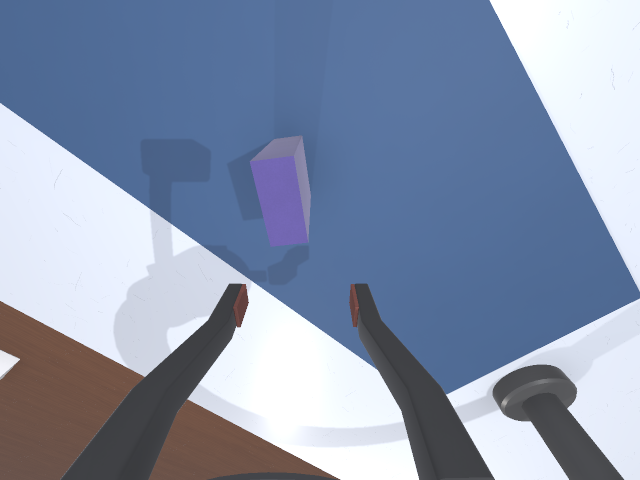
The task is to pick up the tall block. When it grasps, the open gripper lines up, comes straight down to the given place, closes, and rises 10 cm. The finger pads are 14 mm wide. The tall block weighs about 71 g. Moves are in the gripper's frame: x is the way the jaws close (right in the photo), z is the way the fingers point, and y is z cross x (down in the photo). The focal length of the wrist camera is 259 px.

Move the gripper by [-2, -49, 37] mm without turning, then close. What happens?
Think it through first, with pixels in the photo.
Open fingertips: [248, 193] and [344, 193]
Their height above the table: 46 mm
Way in: clear.
The fingers overlap it by 34 mm from their tips.
Width at the pads: 23 mm
Once gripped, the pads press on it head-on.
Weight: about 71 g
Center of mass: [288, 183], 5 mm horizontally from the middle of where it's gripped
The pads can hold that.
Answer: It's held firmly, and lifts cleanly.

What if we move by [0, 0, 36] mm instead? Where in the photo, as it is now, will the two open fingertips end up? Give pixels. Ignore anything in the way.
[259, 260] and [344, 260]

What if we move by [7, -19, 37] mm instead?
[267, 235] and [355, 236]

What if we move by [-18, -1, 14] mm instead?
[224, 276] and [319, 276]

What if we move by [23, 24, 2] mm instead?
[288, 320] and [382, 320]
